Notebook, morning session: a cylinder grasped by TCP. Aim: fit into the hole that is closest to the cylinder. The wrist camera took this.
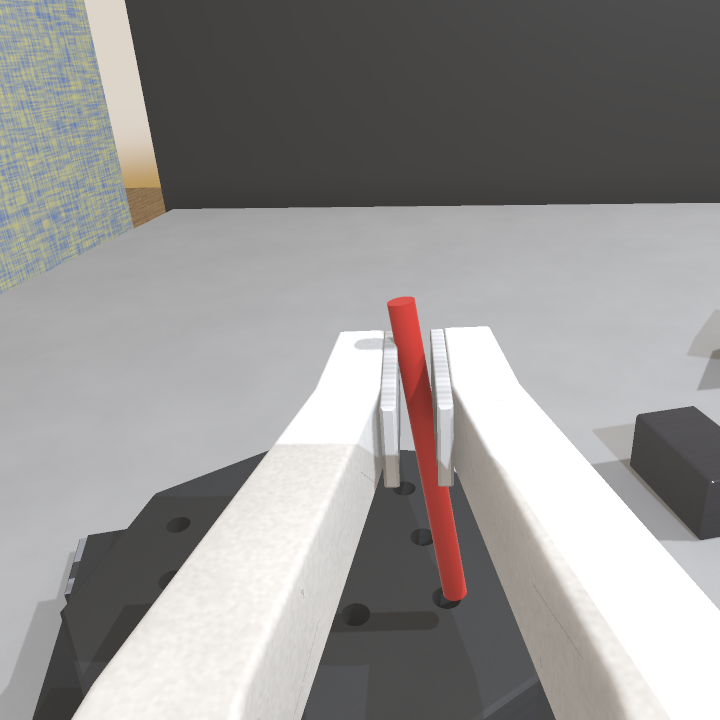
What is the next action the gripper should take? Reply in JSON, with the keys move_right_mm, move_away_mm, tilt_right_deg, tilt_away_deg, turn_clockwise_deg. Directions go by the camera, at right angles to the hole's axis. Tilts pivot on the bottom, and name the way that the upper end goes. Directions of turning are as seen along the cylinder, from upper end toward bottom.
{"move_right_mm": -1.8, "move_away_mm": 5.5, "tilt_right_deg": 8, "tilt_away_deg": -3, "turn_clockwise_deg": 0}
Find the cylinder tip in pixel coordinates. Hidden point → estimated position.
(454, 592)
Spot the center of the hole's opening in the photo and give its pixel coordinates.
(446, 597)
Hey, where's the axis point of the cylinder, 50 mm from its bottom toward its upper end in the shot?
(414, 374)
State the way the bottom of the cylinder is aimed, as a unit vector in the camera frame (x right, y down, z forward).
[0.20, 0.91, 0.37]
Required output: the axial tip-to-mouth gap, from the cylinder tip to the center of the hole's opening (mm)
7 mm
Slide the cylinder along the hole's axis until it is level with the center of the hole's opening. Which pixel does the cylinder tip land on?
(455, 617)
